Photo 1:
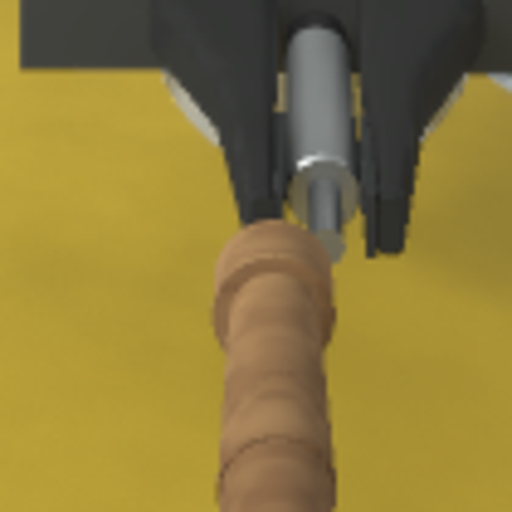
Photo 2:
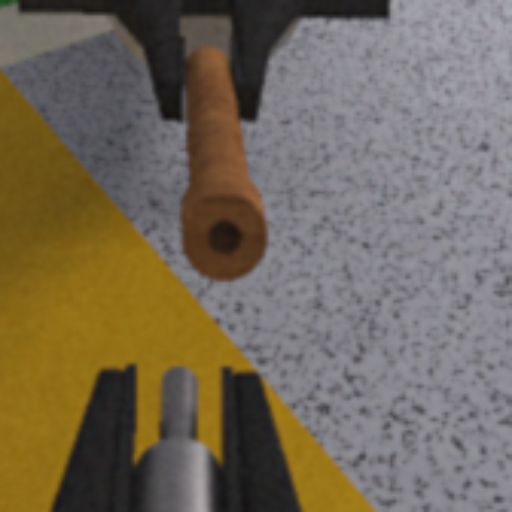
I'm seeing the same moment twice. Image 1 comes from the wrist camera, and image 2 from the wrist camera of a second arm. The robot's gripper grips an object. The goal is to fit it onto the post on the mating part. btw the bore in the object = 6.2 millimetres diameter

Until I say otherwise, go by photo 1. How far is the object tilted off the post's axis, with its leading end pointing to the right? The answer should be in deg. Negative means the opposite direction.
-1
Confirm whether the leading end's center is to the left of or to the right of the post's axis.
left
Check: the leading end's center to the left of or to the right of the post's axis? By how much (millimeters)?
left, 7.6 mm
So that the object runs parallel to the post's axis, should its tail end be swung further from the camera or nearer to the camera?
nearer
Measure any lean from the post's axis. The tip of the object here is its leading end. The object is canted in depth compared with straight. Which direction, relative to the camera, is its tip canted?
Toward the camera
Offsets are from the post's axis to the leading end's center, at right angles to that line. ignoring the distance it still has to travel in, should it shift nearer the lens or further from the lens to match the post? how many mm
further from the lens, 8.5 mm
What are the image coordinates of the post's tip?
(326, 247)
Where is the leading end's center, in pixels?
(273, 275)
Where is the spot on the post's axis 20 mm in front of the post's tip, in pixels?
(329, 321)
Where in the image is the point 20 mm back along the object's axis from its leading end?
(275, 372)
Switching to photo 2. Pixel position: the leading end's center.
(224, 237)
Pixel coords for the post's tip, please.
(179, 384)
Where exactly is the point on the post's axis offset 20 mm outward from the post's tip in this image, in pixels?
(180, 296)
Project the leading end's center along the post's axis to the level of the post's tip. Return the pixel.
(230, 332)
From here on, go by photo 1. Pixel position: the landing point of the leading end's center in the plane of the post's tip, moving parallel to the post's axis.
(275, 192)
